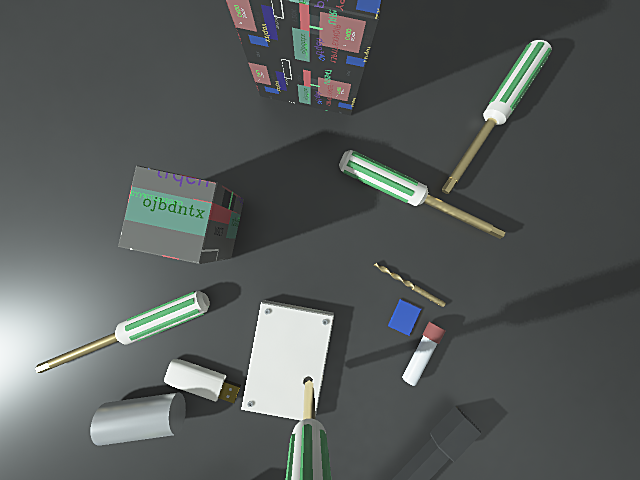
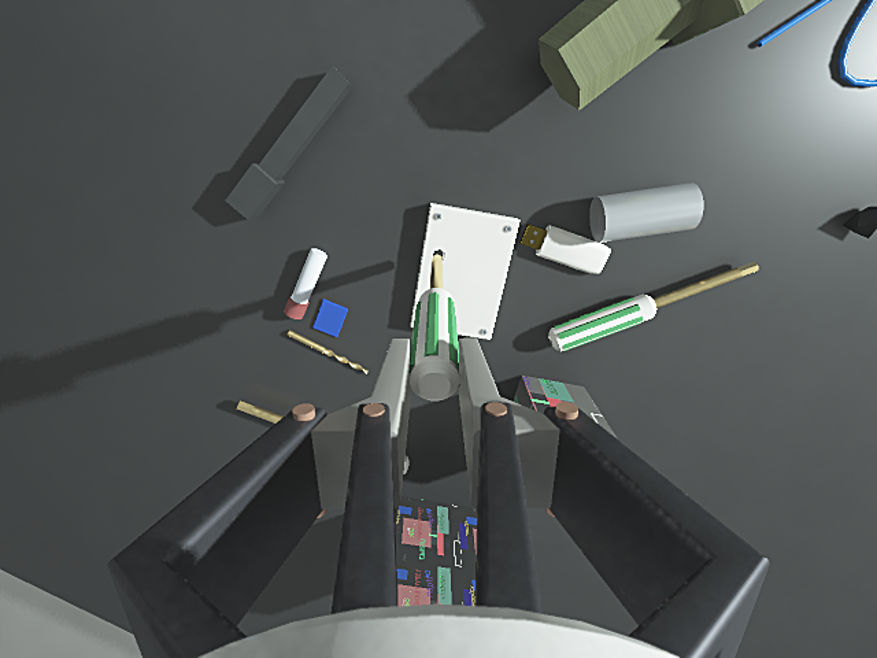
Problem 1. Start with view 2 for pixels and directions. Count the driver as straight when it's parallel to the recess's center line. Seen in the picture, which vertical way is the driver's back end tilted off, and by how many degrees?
Down, 5°

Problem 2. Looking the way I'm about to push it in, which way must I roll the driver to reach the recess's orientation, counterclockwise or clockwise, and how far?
Clockwise, 10°.

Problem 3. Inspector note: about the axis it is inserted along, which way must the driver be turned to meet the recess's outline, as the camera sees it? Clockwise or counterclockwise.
clockwise
